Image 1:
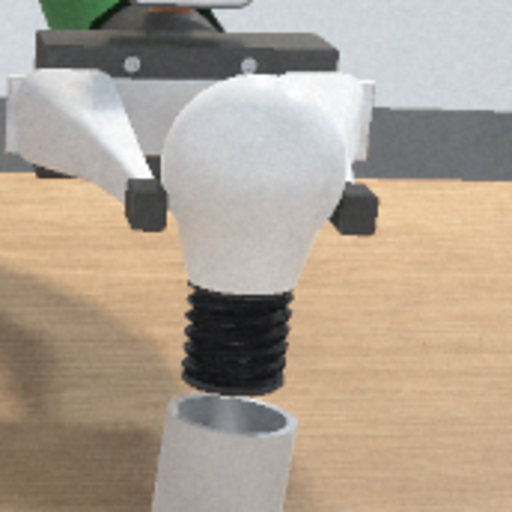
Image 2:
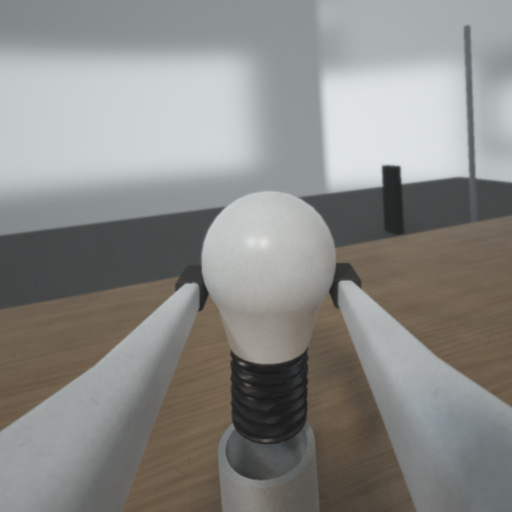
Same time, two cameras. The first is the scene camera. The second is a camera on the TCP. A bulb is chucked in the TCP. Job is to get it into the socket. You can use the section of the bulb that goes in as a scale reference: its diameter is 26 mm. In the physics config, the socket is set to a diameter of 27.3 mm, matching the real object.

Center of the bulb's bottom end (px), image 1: (231, 381)
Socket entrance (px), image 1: (232, 414)
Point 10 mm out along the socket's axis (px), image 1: (238, 376)
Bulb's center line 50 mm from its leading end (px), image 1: (251, 182)
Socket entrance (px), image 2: (266, 442)
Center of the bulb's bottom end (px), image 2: (269, 415)
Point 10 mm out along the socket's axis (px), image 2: (264, 414)
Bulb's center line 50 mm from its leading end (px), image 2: (269, 269)
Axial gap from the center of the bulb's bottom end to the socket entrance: 8.8 mm
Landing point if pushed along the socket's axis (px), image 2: (271, 440)
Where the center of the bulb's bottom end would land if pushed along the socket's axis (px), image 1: (226, 414)
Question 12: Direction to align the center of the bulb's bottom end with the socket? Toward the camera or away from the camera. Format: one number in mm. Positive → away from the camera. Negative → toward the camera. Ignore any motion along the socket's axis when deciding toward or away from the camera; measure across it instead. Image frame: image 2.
-0.6
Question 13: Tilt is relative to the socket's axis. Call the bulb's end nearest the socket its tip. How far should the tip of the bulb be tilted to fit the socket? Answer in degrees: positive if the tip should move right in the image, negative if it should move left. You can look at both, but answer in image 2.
+4°
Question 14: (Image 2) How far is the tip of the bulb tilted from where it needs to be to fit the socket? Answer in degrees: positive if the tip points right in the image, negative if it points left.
-4°
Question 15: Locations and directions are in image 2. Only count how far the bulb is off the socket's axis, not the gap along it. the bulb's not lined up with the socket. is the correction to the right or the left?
to the left
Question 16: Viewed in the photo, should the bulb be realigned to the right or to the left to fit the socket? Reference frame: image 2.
Left
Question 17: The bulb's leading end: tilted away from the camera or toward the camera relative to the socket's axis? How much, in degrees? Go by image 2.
0°
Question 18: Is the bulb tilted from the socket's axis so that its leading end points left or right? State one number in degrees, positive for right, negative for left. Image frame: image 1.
4
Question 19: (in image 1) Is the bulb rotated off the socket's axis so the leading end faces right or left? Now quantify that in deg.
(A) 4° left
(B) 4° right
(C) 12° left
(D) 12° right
B
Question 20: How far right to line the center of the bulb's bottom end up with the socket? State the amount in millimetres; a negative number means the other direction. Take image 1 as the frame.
1.4
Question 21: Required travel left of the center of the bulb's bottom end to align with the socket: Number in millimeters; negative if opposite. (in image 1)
-1.4
